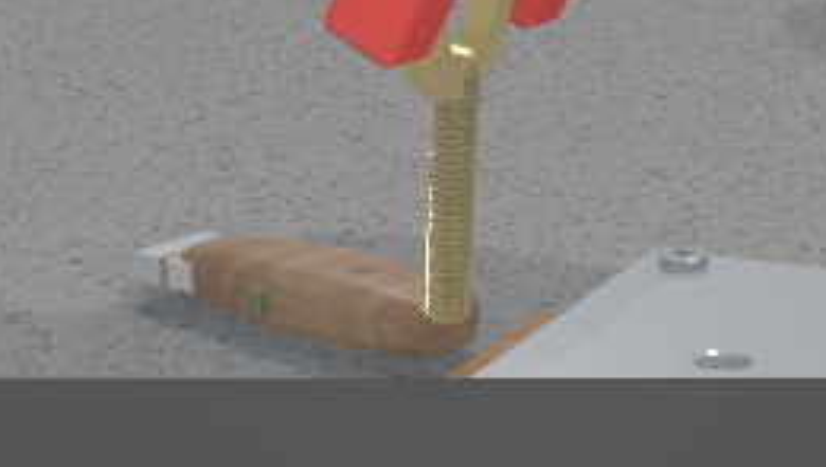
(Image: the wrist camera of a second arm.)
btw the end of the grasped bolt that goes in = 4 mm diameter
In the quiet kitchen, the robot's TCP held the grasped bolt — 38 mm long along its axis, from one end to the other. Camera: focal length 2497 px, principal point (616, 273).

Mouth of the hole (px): (721, 360)
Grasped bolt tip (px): (447, 313)
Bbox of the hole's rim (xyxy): [693, 351, 750, 369]
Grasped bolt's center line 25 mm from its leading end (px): (458, 46)
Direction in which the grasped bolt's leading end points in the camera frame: [-0.07, 0.89, 0.45]
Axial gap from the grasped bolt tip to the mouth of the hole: 6.7 mm
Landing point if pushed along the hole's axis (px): (448, 386)

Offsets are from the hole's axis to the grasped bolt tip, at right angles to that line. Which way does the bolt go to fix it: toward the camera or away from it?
Away from the camera, 7.3 mm.

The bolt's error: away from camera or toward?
Toward the camera.

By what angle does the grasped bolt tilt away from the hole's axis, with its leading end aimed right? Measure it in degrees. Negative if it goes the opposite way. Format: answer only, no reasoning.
-3

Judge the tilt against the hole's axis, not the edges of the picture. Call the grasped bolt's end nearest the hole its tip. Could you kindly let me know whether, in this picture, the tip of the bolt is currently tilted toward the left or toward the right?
The tip is tilted toward the left.

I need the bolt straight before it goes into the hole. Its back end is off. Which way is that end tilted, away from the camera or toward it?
Toward the camera.

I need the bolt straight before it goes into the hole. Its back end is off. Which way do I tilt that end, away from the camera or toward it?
Away from the camera.

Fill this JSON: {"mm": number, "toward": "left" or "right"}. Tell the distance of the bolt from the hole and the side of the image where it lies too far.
{"mm": 24.3, "toward": "left"}

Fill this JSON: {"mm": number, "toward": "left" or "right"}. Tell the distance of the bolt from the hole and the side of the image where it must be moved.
{"mm": 24.3, "toward": "right"}
